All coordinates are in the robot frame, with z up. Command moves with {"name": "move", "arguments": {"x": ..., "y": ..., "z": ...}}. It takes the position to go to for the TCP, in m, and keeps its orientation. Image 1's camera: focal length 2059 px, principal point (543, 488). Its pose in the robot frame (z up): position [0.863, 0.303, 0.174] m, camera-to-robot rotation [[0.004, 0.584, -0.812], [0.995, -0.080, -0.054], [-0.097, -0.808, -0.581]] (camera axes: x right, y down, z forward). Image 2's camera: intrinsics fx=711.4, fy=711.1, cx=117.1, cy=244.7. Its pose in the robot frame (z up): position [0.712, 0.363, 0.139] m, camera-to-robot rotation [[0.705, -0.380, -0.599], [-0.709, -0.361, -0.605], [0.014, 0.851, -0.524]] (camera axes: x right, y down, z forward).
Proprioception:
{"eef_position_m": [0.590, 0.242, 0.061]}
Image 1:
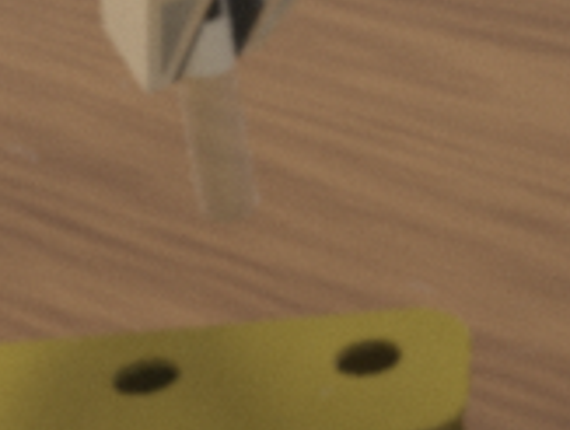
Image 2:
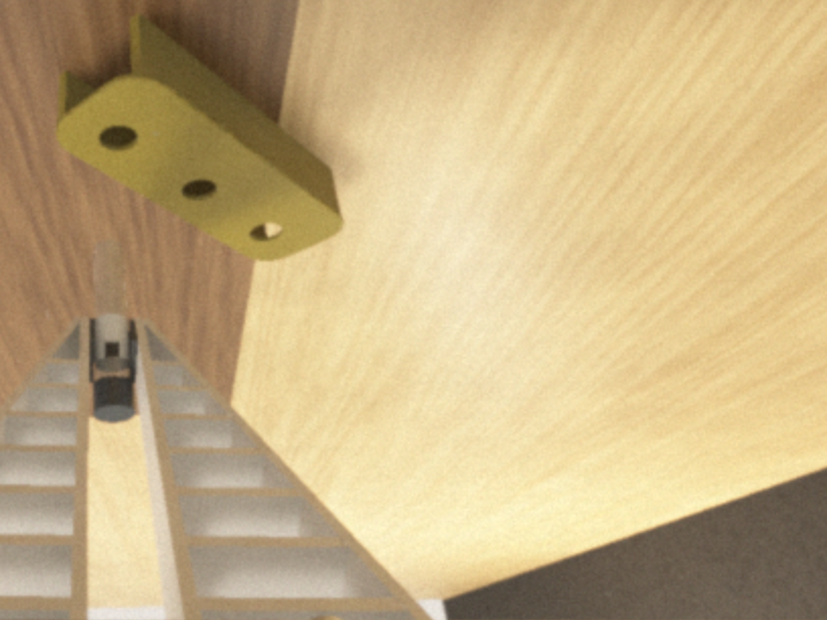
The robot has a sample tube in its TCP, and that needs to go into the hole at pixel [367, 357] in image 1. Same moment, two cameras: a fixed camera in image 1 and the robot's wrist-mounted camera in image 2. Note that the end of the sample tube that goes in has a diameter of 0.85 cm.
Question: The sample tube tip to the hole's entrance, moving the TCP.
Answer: {"name": "move", "arguments": {"x": 0.615, "y": 0.263, "z": 0.049}}
